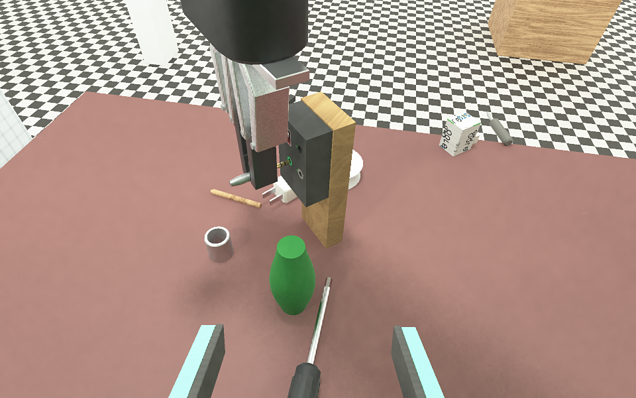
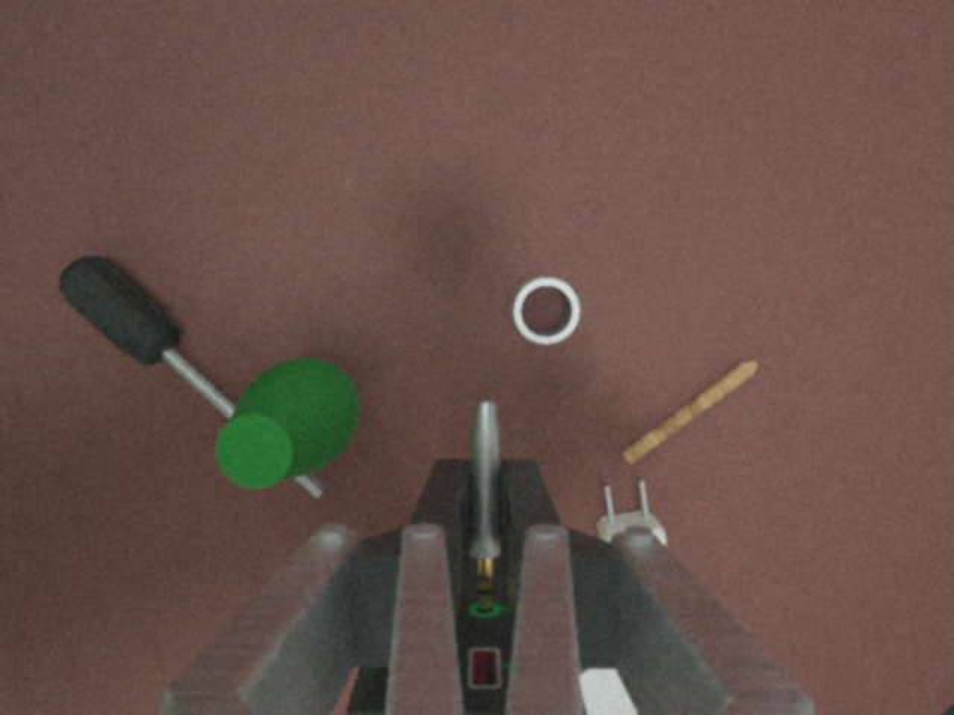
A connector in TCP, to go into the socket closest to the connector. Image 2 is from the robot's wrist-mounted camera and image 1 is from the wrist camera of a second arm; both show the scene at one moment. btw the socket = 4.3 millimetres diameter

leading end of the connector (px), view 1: (289, 161)
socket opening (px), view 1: (289, 161)
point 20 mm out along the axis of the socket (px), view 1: (267, 169)
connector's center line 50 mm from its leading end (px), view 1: (230, 183)
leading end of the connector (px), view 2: (484, 607)
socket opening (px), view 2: (484, 609)
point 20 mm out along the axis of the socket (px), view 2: (485, 529)
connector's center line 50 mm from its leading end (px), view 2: (485, 403)
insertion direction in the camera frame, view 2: [0.00, 0.99, 0.13]
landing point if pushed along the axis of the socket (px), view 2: (484, 608)
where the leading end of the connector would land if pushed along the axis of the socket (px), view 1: (289, 161)
